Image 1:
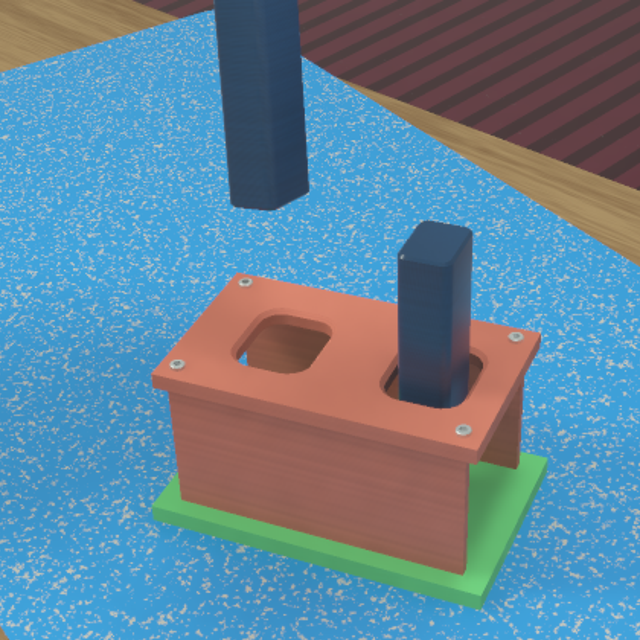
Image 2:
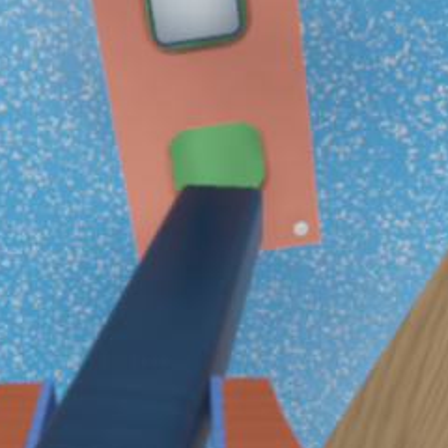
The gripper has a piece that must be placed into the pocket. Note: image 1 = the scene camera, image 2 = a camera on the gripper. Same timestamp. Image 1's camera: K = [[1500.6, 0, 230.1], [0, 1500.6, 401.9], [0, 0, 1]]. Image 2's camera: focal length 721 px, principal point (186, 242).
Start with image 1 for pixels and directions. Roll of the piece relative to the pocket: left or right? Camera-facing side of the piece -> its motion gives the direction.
Left

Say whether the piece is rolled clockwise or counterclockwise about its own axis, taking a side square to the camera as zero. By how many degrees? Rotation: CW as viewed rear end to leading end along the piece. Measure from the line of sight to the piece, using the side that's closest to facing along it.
Clockwise, 34°

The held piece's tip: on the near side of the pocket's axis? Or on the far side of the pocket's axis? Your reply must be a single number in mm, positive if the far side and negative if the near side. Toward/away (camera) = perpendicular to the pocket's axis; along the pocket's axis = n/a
1.1

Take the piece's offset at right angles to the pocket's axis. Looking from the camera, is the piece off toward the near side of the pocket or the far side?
Far side

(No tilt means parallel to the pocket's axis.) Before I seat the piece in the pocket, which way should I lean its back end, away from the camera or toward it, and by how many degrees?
Toward the camera, by 14 degrees.

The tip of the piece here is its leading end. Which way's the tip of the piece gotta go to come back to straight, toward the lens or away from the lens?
Away

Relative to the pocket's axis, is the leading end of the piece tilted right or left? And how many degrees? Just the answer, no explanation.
0°

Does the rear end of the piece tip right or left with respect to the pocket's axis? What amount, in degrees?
0°

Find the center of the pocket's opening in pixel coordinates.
(284, 339)

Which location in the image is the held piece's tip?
(270, 199)

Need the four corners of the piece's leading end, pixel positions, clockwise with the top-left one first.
(230, 206), (267, 189), (309, 193), (273, 211)

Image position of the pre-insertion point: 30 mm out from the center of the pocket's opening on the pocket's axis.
(278, 249)

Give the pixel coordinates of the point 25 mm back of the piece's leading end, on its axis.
(263, 106)

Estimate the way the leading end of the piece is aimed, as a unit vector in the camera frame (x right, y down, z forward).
[0.08, 0.92, 0.39]

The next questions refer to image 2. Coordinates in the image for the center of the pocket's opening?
(216, 164)

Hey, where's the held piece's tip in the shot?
(221, 213)

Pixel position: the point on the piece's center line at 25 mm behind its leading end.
(200, 265)

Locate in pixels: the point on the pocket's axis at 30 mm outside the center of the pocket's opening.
(220, 190)

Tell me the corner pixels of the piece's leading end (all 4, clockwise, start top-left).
(181, 185), (260, 188), (260, 241), (184, 237)

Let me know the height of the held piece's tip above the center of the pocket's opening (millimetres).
44.7 mm

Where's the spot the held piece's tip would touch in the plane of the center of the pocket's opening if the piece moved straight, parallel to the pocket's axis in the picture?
(216, 169)

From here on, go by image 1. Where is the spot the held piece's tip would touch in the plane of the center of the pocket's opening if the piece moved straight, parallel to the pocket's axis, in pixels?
(279, 338)
